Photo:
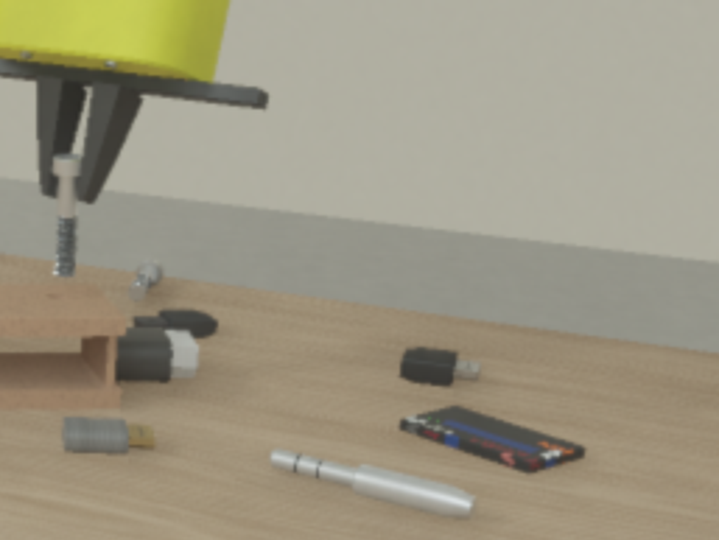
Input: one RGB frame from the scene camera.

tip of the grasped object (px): (65, 274)
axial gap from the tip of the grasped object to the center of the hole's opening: 8 mm
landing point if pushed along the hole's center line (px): (64, 294)
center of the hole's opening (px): (57, 296)

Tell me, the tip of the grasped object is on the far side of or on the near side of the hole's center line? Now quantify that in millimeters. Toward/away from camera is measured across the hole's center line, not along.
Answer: Hard to tell from this view: somewhere between 9 mm to the near side and 9 mm to the far side. I'd look again from closer, or from another side.

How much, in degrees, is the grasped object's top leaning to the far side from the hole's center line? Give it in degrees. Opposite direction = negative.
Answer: -3
